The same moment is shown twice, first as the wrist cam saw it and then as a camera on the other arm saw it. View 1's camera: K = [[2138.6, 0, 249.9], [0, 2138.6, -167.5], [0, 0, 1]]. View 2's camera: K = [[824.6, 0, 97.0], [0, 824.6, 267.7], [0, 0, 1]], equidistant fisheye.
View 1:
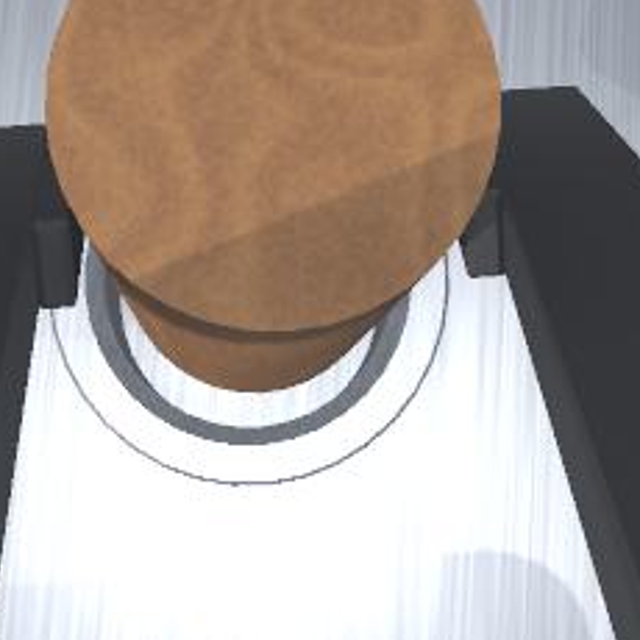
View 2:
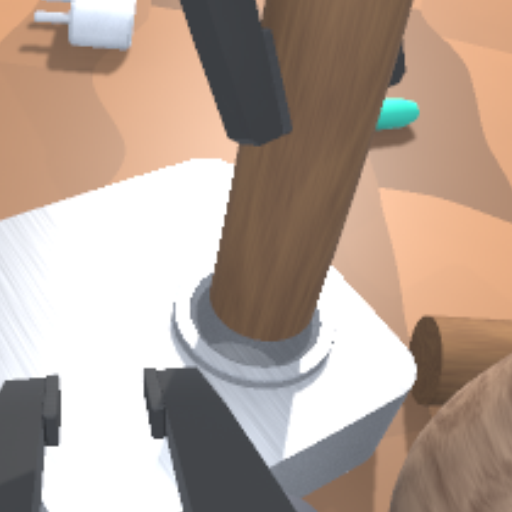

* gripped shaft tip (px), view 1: (253, 259)
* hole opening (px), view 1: (248, 275)
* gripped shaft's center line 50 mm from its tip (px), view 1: (261, 193)
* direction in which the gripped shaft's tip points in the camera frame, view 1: [-0.01, 0.29, 0.96]
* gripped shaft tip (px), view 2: (262, 299)
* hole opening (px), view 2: (256, 313)
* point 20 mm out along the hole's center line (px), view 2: (273, 253)
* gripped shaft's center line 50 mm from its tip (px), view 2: (309, 123)
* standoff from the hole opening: 6.3 mm
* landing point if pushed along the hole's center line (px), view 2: (257, 317)
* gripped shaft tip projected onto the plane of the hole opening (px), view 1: (253, 265)
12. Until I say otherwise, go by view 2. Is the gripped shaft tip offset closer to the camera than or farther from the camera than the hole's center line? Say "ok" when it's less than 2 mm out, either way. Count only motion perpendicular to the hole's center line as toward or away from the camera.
ok
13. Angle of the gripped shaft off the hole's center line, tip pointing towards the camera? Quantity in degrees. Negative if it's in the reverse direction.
-1
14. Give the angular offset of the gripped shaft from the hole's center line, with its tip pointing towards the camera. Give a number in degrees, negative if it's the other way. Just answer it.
-1
